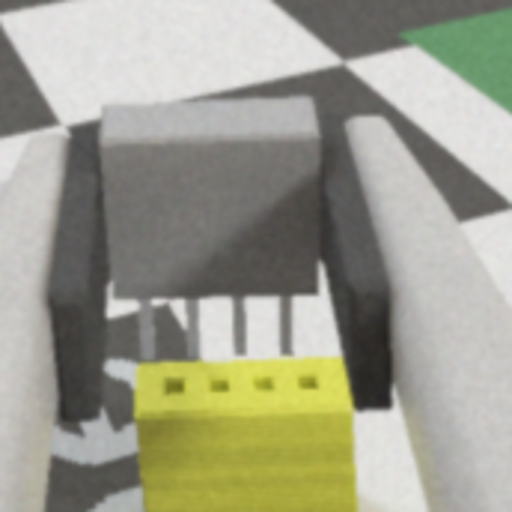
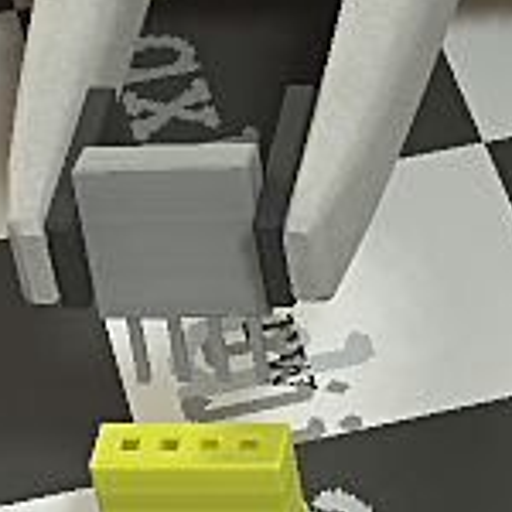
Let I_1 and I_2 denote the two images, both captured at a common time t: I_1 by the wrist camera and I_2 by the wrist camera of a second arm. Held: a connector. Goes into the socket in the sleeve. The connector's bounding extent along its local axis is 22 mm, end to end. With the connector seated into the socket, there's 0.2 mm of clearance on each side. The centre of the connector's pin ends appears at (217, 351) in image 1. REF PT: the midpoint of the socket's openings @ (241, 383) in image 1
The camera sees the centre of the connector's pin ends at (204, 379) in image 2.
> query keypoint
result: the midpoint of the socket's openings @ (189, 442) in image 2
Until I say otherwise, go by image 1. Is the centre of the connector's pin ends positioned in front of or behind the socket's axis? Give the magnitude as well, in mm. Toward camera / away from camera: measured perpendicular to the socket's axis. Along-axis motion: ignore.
In front, 2.7 mm

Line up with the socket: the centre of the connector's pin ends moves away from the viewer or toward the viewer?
Away

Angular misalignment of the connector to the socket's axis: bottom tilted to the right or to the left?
Left

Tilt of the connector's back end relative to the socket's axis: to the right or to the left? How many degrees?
Right, 2°

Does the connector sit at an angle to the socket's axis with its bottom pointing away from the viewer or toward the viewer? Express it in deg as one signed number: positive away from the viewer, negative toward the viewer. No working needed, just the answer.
+9

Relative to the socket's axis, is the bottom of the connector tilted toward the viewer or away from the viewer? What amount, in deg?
Away, 9°

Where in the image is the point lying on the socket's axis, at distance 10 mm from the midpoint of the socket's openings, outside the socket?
(232, 271)

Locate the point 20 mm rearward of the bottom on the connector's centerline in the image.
(208, 136)

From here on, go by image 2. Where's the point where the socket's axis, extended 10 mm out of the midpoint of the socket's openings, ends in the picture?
(171, 352)

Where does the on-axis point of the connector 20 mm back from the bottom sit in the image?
(167, 172)

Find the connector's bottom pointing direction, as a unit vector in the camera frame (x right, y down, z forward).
[0.04, 0.82, 0.57]

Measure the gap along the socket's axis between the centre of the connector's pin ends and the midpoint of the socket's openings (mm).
5.0 mm

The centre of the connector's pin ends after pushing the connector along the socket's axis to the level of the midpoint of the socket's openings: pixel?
(213, 423)

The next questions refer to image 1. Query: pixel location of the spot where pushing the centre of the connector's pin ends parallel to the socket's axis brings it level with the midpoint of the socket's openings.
(221, 407)
